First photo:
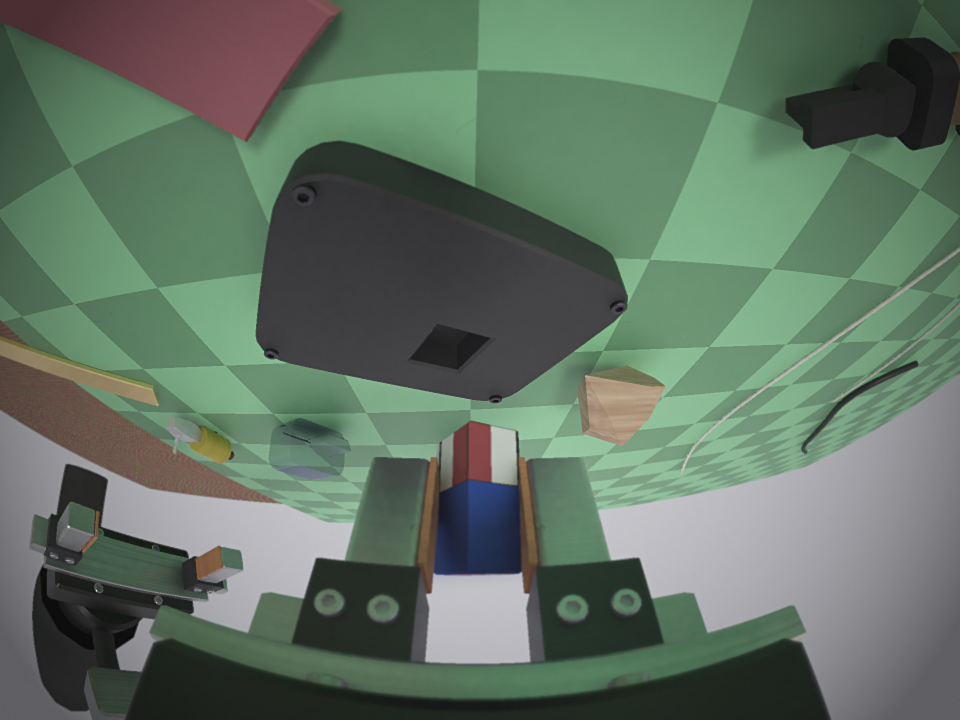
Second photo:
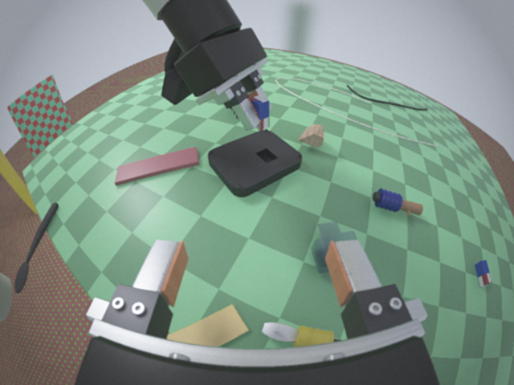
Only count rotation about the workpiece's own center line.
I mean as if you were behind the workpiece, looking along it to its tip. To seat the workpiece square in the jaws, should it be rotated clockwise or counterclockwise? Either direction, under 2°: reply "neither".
counterclockwise
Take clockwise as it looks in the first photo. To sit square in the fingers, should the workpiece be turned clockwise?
no
